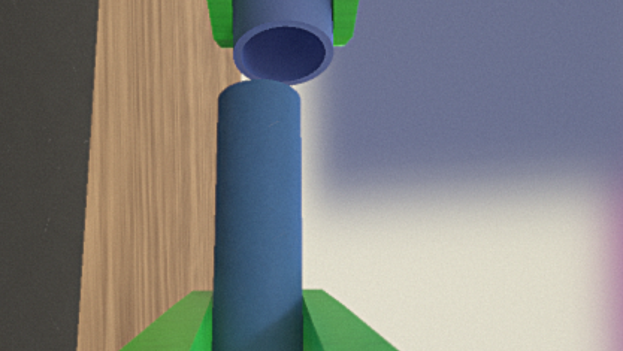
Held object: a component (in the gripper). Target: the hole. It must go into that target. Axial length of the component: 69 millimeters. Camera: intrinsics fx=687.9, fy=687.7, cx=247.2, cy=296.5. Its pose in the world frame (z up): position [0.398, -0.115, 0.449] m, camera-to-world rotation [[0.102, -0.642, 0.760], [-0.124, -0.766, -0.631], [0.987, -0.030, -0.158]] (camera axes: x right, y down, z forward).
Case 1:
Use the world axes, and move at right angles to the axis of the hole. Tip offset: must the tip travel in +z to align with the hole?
yes
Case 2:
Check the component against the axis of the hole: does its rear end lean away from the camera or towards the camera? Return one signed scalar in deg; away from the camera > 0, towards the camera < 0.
4.5
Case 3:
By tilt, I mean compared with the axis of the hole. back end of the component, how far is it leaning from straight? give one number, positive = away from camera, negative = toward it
+4.5°
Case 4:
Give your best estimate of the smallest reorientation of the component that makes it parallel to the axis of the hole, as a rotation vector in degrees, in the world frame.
[-1, 1, -4]
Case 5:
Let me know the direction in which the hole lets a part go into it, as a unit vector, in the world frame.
[0.85, 0.52, -0.03]
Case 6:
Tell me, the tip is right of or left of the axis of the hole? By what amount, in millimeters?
left, 4.3 mm
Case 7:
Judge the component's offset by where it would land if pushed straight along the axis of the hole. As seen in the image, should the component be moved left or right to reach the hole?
Right
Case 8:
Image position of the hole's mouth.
[283, 55]
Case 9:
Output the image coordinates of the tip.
[259, 102]
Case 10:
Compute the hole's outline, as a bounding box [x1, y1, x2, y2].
[241, 26, 325, 81]
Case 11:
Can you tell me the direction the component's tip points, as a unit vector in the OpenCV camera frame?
[0.01, -0.97, 0.25]
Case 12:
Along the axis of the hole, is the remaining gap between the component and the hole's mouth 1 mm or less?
no
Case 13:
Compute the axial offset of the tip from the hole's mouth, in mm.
9.3 mm
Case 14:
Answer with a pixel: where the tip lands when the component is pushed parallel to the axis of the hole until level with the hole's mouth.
[258, 56]
